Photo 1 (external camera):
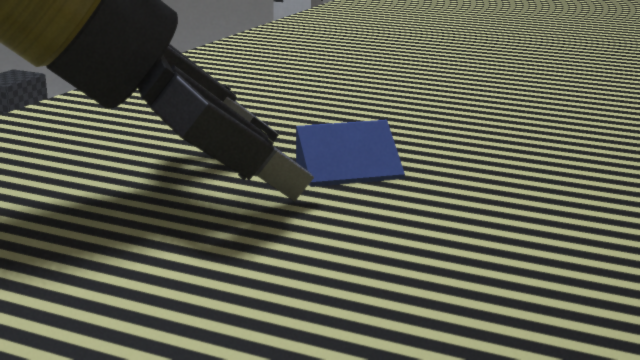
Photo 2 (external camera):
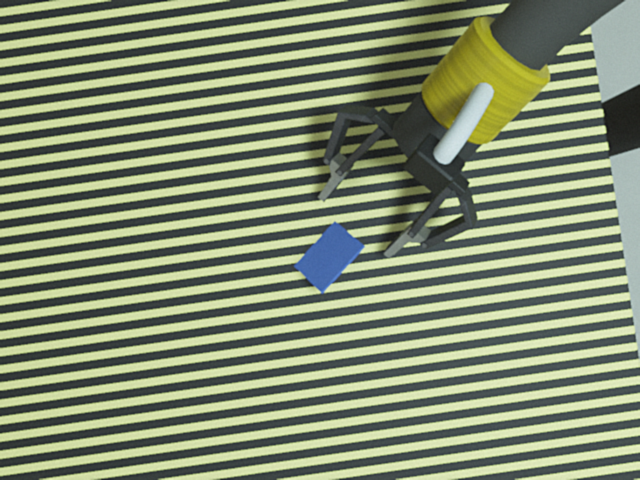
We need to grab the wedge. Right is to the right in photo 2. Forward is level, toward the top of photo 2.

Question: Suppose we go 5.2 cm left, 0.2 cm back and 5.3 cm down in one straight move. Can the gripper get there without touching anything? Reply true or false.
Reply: false
